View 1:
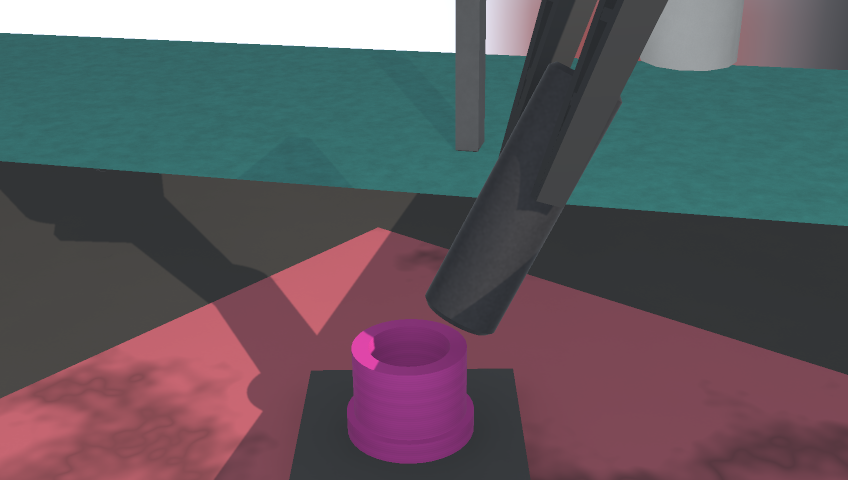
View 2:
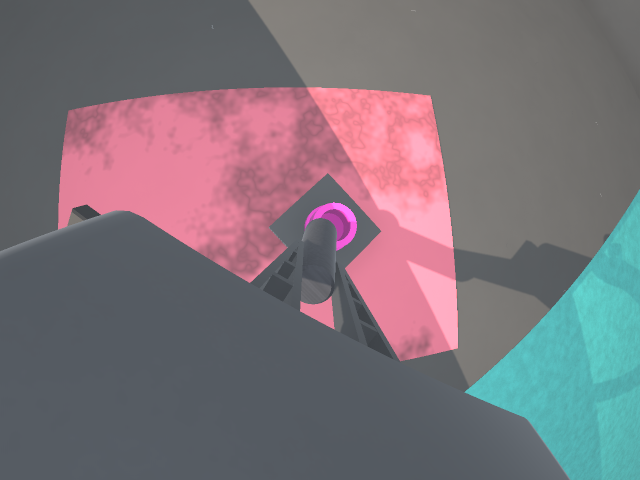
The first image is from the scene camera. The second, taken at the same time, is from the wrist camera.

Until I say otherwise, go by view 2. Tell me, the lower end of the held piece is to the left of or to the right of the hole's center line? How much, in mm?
12 mm left

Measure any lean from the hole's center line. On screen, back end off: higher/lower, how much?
Lower, 26°

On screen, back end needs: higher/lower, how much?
Higher, 26°

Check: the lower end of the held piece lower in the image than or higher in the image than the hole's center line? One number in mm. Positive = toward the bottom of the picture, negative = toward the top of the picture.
6

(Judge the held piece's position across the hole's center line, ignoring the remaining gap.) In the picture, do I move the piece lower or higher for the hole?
Move it higher in the picture.

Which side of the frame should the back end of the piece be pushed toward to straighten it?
Right
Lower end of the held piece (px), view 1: [457, 317]
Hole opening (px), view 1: [409, 345]
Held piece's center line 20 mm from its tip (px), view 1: [493, 251]
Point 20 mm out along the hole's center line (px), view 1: [407, 278]
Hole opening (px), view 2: [335, 225]
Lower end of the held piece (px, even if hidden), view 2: [320, 232]
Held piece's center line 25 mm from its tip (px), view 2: [318, 248]
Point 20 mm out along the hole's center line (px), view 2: [342, 221]
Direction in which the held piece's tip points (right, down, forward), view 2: [0.07, -0.36, 0.93]
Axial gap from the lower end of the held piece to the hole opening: 10 mm
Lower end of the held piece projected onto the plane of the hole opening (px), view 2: [318, 234]
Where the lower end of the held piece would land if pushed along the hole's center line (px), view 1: [457, 352]

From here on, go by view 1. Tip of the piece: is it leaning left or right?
Left.

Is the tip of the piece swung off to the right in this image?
No.
